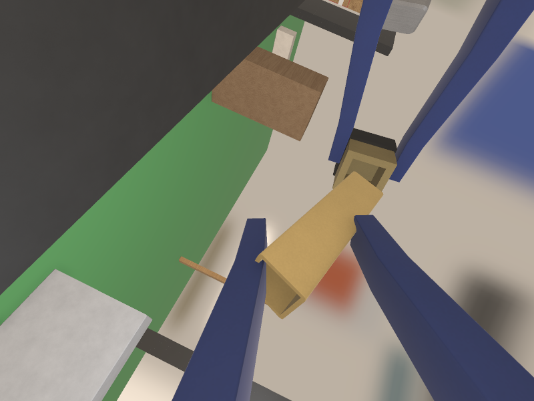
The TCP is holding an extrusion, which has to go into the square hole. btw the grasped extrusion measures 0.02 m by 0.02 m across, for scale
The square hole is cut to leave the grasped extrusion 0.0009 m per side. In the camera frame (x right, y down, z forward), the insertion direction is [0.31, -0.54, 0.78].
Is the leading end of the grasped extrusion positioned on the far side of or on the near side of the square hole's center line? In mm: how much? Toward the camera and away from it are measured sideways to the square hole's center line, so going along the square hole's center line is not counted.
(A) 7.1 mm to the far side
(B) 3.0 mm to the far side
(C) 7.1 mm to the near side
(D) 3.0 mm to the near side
C
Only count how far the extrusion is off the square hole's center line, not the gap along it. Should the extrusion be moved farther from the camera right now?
Yes
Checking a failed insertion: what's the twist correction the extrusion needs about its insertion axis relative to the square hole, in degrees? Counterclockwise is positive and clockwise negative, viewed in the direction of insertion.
13°
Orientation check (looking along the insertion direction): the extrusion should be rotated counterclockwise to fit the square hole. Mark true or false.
True
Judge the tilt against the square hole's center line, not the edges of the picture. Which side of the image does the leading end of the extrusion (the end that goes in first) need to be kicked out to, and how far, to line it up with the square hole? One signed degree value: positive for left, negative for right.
19°
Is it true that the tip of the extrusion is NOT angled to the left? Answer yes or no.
yes
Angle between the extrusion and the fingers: 37°
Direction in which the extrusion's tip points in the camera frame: [0.61, -0.41, 0.68]
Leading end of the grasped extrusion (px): [357, 194]
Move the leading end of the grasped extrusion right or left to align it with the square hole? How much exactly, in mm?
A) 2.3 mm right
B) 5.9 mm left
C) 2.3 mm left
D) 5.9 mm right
A
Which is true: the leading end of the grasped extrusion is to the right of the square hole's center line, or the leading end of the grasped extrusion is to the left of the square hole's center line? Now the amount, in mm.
2.3 mm left
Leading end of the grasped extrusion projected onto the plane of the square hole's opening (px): [359, 168]
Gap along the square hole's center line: 33.0 mm
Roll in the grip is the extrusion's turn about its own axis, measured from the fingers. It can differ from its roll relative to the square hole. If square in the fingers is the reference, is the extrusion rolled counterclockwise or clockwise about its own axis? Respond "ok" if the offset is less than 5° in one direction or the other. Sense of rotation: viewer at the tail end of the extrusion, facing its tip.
Clockwise
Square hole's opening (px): [362, 177]
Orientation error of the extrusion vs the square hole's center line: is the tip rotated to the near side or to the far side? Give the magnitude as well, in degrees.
7° to the far side
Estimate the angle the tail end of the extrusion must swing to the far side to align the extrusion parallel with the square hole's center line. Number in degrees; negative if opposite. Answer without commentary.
7
